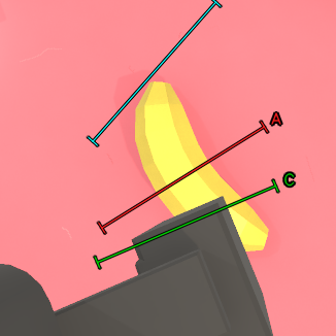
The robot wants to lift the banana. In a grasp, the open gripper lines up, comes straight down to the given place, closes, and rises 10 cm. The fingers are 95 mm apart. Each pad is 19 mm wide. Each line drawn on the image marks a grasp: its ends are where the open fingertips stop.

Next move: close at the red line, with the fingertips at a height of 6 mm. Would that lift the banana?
Yes
